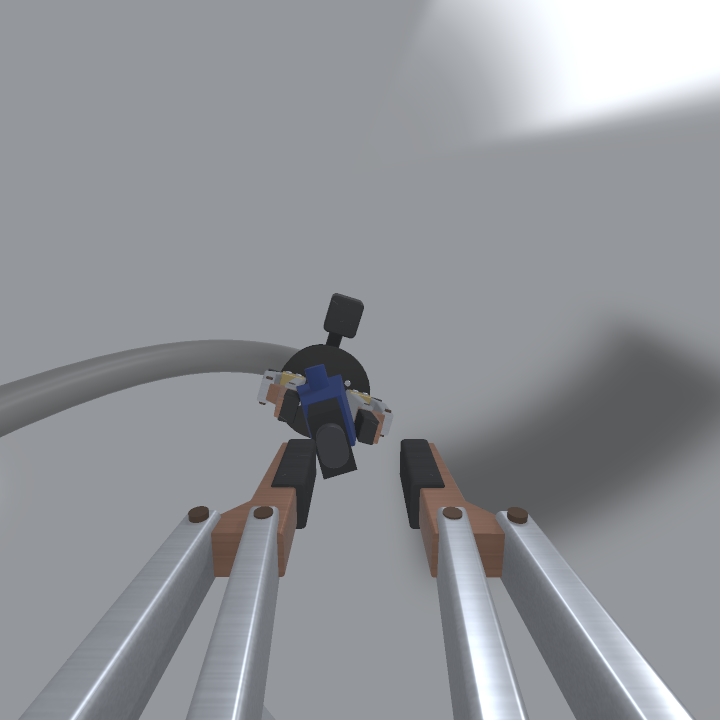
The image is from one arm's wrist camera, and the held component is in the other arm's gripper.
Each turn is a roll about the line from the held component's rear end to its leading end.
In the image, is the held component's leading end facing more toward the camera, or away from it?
Toward

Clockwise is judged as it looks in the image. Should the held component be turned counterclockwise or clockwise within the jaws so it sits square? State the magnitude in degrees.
Clockwise, 31°

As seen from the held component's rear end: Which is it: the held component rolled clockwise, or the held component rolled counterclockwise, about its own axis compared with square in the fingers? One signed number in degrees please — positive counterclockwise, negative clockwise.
-31

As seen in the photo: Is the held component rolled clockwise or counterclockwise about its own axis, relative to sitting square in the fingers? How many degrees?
Counterclockwise, 31°

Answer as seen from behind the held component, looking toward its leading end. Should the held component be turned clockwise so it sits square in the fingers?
No
